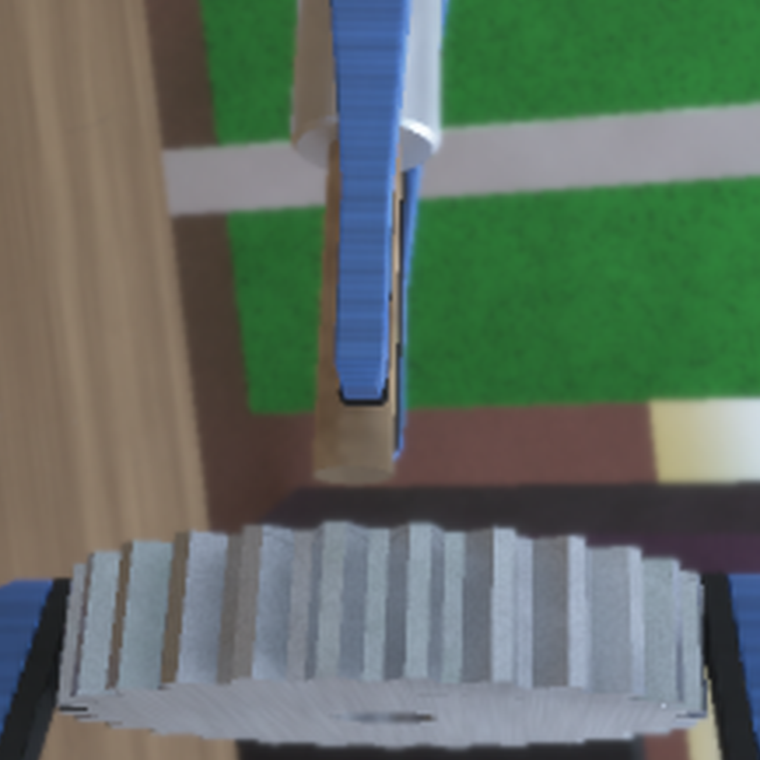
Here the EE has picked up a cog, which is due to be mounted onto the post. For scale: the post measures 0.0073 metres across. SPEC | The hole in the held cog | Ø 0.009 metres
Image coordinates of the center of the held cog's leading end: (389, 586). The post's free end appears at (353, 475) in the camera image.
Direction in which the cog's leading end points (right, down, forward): [0.01, -0.87, 0.49]

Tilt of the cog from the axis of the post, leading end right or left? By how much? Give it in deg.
Right, 1°

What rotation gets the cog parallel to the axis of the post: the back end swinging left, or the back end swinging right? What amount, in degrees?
Right, 1°
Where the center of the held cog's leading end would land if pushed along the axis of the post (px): (392, 477)
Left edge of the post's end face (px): (312, 475)
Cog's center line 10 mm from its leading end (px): (385, 709)
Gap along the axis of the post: 9.3 mm
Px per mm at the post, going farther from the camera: 2.5
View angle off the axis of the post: 77°
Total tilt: 1°
